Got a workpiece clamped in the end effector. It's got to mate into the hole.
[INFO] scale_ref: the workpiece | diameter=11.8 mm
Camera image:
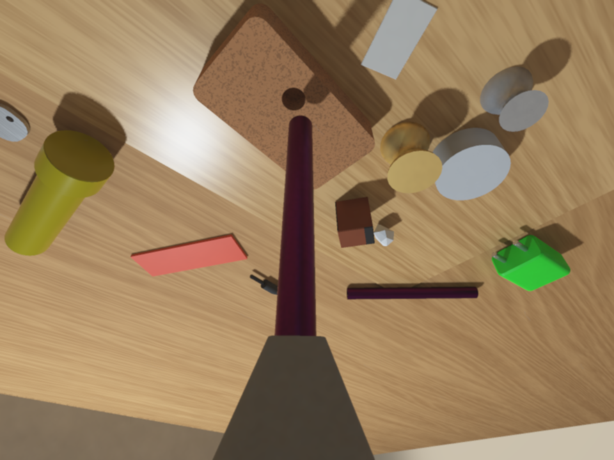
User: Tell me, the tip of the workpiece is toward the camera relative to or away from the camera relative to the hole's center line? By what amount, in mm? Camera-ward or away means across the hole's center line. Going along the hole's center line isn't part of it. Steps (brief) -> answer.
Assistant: Tip at [300, 126], hole at [293, 99]
Gap along the axis ≈ 14.4 mm
Pushed straight in, it lands at [300, 111]
Its miss has a component of 11.7 px away from the camera
Scale that way ≈ 1.81 px/mm
Offset = 11.7 / 1.81 = 6.5 mm
Answer: 6.5 mm away
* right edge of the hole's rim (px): [305, 100]
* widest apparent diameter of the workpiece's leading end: 24 px
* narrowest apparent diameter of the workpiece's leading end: 21 px
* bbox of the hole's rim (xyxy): [281, 87, 305, 110]
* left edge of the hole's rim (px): [281, 98]
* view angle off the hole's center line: 27°
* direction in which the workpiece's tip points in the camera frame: [0.00, -0.75, 0.67]
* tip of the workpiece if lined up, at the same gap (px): [292, 113]
